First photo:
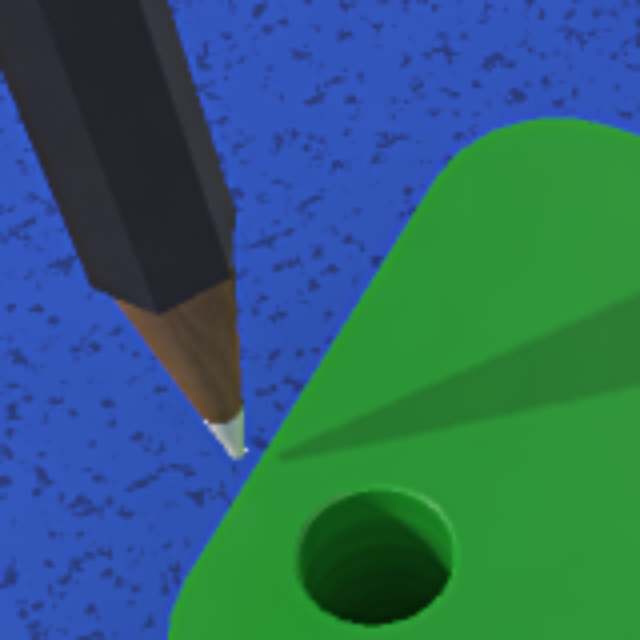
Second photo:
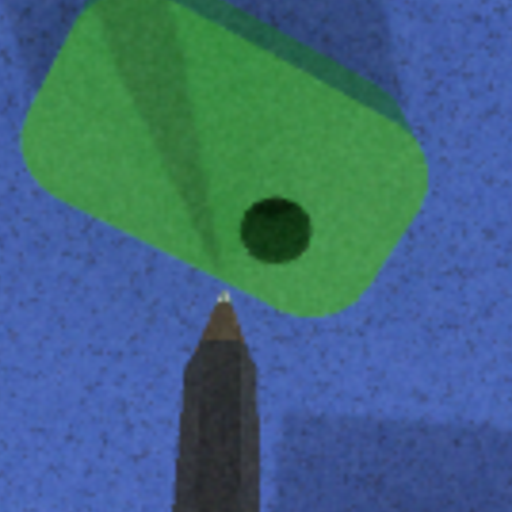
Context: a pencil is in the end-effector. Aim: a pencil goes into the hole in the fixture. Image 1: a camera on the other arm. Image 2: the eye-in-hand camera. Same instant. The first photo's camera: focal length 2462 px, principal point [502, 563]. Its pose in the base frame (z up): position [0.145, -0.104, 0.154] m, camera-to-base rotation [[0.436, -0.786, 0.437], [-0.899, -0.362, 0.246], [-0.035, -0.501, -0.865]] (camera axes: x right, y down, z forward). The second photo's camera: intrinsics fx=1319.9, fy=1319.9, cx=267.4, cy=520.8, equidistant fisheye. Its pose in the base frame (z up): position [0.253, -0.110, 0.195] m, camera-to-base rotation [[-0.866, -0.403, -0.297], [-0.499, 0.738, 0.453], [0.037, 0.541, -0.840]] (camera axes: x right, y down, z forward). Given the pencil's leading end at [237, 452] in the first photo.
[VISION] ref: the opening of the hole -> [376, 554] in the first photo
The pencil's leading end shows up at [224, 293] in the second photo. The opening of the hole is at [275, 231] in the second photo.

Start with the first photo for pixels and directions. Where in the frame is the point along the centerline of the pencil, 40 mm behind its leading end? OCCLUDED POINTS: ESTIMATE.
[85, 35]

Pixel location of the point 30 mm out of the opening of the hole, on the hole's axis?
[333, 283]

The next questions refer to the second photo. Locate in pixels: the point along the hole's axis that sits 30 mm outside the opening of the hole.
[285, 314]

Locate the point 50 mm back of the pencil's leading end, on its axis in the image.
[216, 493]

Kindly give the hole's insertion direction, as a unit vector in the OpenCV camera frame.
[-0.04, -0.54, 0.84]

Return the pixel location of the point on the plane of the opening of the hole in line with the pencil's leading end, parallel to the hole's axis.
[224, 287]

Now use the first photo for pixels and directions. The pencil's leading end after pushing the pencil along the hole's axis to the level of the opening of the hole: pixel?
[241, 469]

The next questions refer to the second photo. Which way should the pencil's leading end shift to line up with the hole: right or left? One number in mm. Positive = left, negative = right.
-8.0

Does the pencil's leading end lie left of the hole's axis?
Yes

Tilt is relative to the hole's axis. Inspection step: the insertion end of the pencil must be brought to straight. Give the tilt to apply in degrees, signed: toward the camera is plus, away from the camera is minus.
-4.2°

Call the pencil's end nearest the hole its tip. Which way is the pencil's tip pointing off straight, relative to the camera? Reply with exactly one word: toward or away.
toward

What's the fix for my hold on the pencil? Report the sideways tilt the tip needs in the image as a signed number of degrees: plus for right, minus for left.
-1.8°

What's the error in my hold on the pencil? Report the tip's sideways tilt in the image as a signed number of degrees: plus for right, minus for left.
1.8°

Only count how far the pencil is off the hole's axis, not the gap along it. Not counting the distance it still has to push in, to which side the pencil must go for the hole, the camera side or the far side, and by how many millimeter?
To the camera side, 8.3 mm.

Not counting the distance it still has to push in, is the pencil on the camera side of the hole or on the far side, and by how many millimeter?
On the far side, 8.3 mm.

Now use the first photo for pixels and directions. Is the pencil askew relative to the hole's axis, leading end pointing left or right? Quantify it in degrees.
Right, 4.0 degrees

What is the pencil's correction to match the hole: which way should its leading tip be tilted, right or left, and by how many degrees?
Left, 4.0 degrees

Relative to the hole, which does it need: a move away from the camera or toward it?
toward

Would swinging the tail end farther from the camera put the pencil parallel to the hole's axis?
No

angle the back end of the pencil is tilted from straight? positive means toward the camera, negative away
-2.1°
